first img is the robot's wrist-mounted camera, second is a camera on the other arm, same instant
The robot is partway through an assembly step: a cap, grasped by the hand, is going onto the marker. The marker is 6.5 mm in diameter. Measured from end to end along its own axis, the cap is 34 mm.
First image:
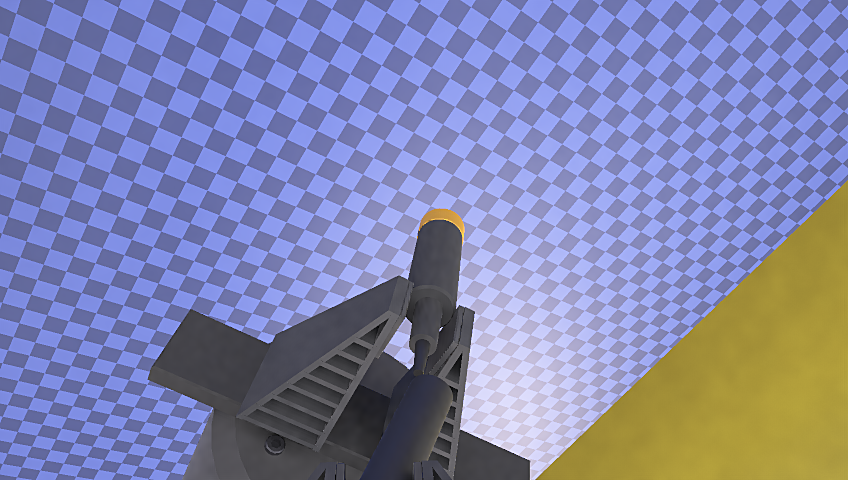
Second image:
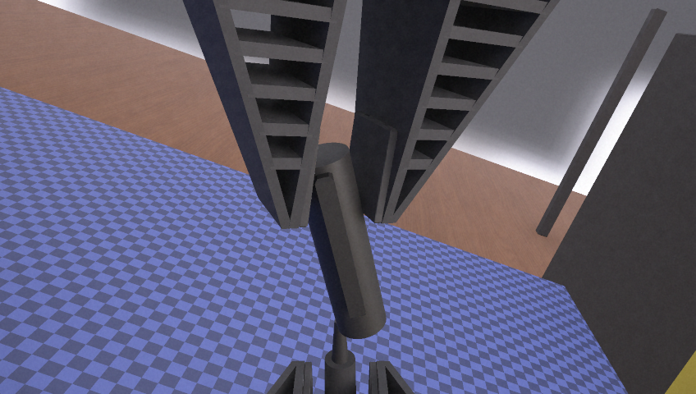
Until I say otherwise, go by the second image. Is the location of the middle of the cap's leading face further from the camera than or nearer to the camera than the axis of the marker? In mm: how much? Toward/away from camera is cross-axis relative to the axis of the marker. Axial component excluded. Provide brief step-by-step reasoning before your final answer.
The second image: leading end at [362, 322], marker at [339, 320]
The first image: leading end at [431, 392], marker at [418, 373]
Let g be the gap along the axis, d the offset away from the second image's camera, and s the offset to the right in the second image
s ≈ 4.1 mm
In the second image it looks -0.4 mm out along the axis: 0.8 g + 0.6 d - 0.02 s = -0.4
In the first image it looks 3.2 mm out along the axis: 0.65 g - 0.71 d + 0.26 s = 3.2
Solving: g = 1.1 mm, d = -2.0 mm
=> nearer, 2.0 mm
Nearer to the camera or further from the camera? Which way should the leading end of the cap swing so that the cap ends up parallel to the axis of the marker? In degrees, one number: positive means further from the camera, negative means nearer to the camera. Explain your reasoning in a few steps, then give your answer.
If it were straight, the cap would be seen about 53° from end-on
It's seen about 49° from end-on
Its rear end leans 53 - 49 = 4° nearer to the camera, so its leading end points further from the camera
=> -4
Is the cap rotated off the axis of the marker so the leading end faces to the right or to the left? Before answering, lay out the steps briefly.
Leading end at [362, 322]
30 mm back along its center line: [325, 176]
If it were straight, that would be at [363, 166]
The difference has a component of 38.3 px to the left
At about 6.37 px/mm, that's 38.3 / 6.37 = 6.0 mm
Its rear end leans asin(6.0 / 30) = 12° that way, so its leading end points to the right
=> right
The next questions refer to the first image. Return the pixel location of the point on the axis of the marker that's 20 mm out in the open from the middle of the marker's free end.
[405, 451]
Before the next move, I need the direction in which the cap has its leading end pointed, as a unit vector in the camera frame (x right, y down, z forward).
[0.32, -0.43, 0.84]
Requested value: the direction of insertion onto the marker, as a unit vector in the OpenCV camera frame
[0.11, -0.48, 0.87]
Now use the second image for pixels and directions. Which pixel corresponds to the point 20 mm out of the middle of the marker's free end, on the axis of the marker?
[338, 223]
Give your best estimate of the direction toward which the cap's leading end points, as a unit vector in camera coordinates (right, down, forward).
[0.21, 0.87, 0.45]
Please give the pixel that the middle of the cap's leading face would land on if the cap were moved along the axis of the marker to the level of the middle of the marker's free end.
[362, 327]
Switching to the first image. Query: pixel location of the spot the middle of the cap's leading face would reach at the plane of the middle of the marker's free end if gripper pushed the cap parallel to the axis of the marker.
[431, 388]
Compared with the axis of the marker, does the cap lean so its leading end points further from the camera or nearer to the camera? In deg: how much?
0°
